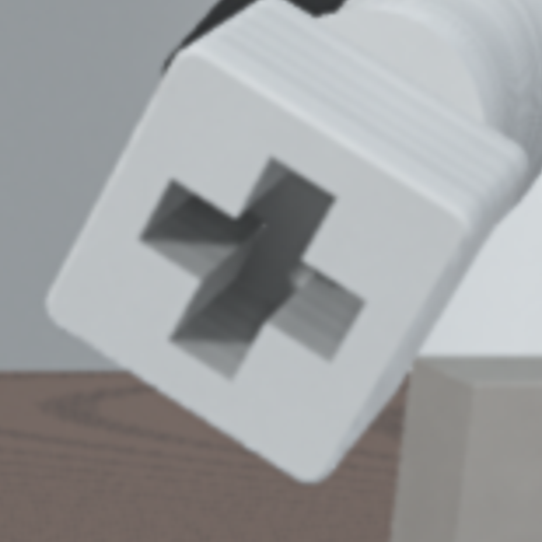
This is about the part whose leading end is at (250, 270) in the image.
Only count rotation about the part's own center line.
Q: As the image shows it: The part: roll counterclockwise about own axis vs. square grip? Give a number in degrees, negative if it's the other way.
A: -25
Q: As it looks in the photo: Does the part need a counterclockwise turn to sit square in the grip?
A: Yes
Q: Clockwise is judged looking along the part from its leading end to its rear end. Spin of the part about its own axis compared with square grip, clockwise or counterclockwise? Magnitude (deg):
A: Clockwise, 25°
